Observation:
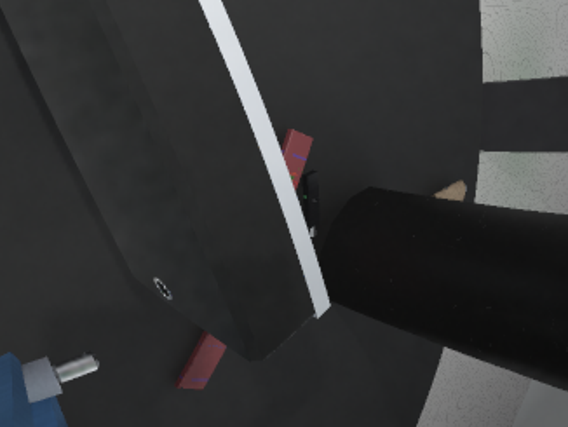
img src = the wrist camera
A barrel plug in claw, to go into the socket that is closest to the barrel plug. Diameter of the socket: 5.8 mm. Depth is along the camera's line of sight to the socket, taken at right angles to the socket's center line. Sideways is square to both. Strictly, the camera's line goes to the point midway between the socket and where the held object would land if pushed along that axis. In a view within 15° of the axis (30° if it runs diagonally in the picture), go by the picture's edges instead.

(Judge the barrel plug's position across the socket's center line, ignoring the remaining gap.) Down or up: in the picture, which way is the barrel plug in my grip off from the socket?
down
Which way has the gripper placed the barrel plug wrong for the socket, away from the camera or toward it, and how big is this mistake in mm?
Toward the camera, 7.9 mm.
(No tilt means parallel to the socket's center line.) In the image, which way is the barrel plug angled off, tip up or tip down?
Tip down
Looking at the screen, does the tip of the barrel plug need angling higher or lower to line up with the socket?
Higher
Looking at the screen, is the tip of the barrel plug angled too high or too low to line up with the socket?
Too low
